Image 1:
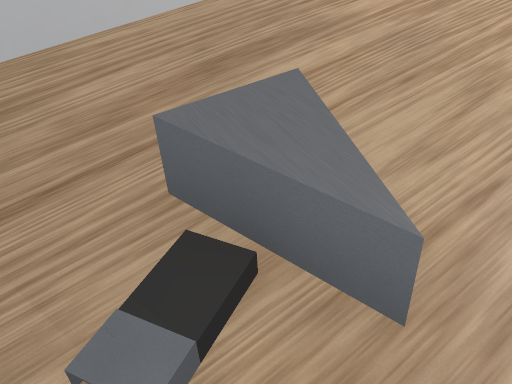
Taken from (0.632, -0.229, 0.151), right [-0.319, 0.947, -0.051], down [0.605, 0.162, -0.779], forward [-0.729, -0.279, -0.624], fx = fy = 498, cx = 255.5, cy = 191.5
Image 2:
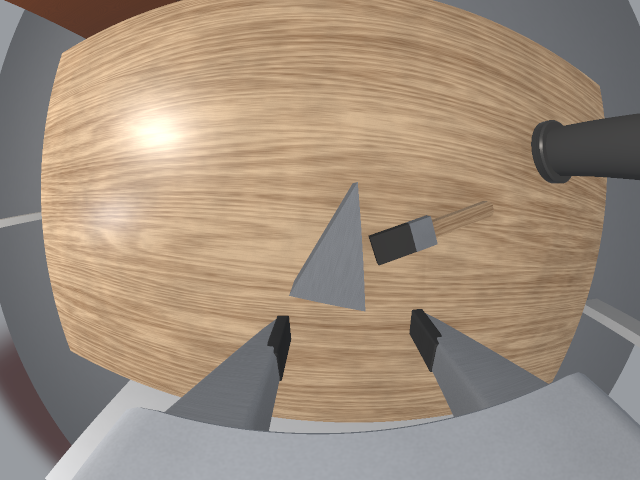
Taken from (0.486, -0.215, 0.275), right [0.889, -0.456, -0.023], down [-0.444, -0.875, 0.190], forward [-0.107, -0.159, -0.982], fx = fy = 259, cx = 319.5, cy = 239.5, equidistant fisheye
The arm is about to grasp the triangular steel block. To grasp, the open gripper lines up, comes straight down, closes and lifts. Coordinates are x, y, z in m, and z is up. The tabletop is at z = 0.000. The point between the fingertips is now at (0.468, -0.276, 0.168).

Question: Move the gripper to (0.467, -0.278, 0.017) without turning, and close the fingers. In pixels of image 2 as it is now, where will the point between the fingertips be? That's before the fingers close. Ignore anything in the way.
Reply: (337, 254)

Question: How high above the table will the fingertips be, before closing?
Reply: 0.017 m

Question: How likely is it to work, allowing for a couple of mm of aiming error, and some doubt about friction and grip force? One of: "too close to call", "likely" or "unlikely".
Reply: unlikely

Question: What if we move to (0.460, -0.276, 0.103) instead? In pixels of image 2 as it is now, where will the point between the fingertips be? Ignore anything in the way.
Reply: (332, 284)

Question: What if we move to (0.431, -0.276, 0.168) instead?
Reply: (284, 353)

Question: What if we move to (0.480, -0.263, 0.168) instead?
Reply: (362, 294)

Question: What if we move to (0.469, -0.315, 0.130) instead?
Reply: (371, 341)

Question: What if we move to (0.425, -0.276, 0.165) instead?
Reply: (274, 354)

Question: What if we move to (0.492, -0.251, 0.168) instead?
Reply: (375, 259)

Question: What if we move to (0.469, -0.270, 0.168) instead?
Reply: (348, 317)

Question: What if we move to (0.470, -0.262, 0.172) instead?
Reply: (343, 306)
